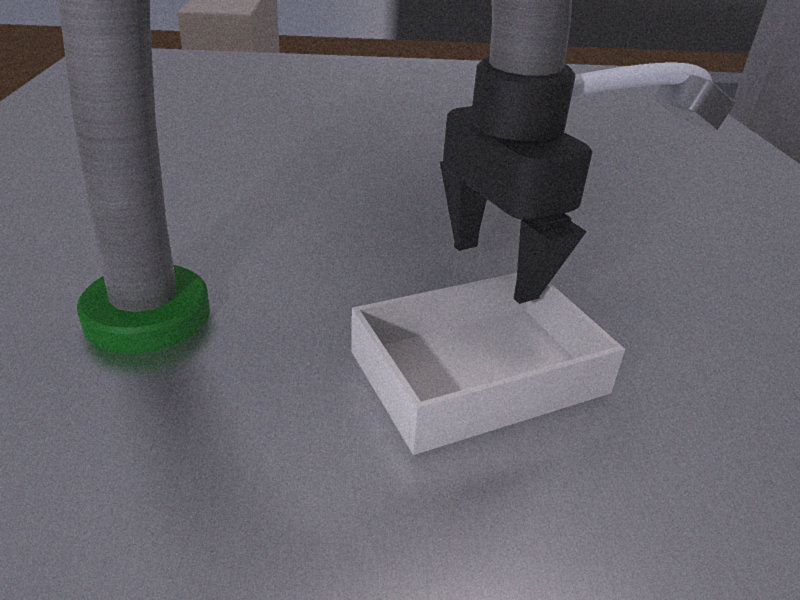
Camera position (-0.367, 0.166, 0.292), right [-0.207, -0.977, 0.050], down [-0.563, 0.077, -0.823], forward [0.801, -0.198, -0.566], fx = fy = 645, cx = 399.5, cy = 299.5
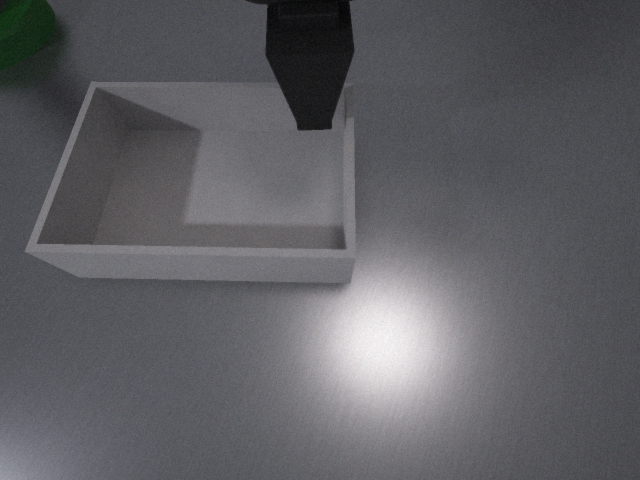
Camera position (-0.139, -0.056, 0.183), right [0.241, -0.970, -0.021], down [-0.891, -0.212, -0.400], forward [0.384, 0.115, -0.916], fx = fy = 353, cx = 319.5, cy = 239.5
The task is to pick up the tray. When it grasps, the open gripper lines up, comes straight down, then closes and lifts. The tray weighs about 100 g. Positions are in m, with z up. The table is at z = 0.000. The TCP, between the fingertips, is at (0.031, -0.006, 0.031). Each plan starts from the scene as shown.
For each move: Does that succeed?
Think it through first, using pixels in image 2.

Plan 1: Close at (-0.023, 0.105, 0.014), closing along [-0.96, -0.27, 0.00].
Open fingertips: (127, 83) and (103, 178)
Their height above the table: 0.014 m
Way in: a finger hits the tray at (63, 153).
Answer: No.

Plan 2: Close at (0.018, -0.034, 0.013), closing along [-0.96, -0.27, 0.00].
Open fingertips: (348, 72) and (357, 165)
Their height above the table: 0.013 m
Way in: a finger hits the tray at (354, 150).
Answer: No.
